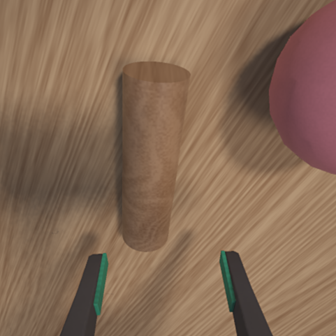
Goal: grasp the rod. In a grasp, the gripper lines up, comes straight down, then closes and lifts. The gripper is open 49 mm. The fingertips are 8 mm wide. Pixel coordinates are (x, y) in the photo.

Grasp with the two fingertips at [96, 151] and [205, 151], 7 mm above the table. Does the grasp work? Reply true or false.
true
